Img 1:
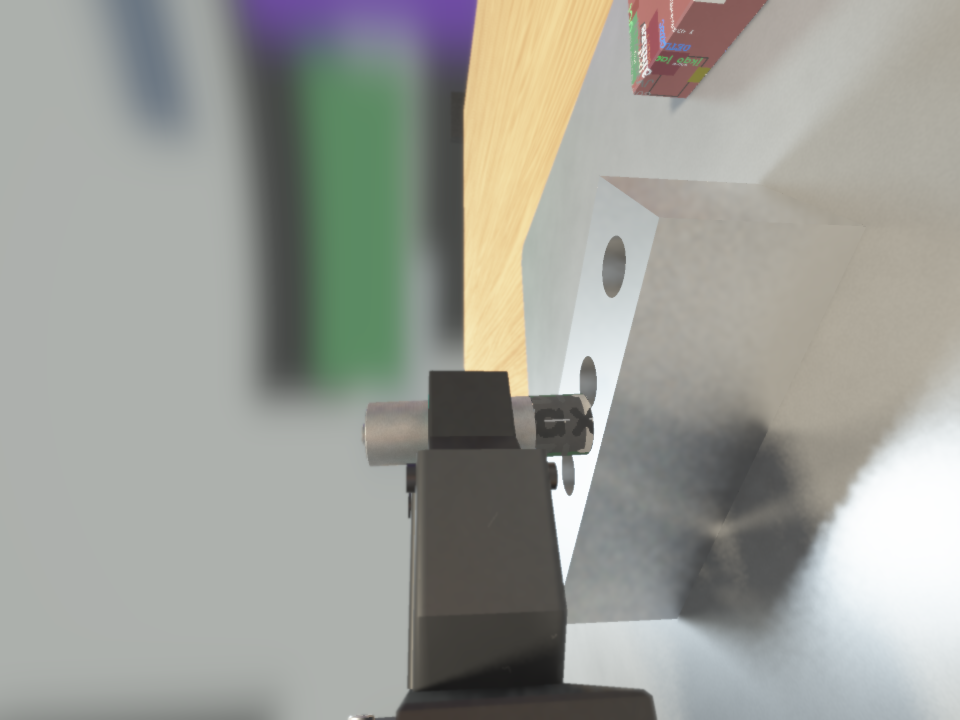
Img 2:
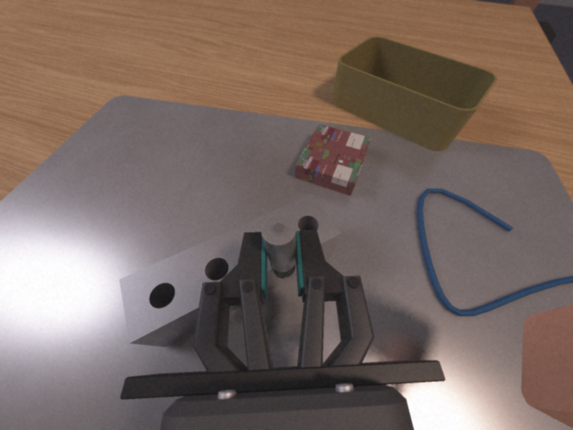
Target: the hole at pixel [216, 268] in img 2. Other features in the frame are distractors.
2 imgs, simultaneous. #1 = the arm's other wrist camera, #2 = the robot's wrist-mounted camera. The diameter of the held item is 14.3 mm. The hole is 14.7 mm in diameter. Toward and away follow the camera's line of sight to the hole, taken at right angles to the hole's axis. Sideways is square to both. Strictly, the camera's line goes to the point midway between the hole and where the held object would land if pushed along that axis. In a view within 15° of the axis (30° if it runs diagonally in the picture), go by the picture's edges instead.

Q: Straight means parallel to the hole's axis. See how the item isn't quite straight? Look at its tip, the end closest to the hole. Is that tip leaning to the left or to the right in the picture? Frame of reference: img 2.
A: Right

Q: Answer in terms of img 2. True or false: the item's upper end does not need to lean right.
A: false

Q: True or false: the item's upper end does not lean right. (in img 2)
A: true

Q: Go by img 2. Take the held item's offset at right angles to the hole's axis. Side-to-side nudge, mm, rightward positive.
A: -37.5 mm

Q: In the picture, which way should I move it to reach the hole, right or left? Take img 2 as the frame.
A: left

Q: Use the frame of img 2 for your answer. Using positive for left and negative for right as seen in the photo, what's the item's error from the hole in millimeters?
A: -37.5 mm

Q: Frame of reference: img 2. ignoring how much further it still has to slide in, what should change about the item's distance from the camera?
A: make it farther

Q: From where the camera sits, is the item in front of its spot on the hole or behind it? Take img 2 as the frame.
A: in front

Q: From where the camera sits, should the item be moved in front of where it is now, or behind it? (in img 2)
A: behind
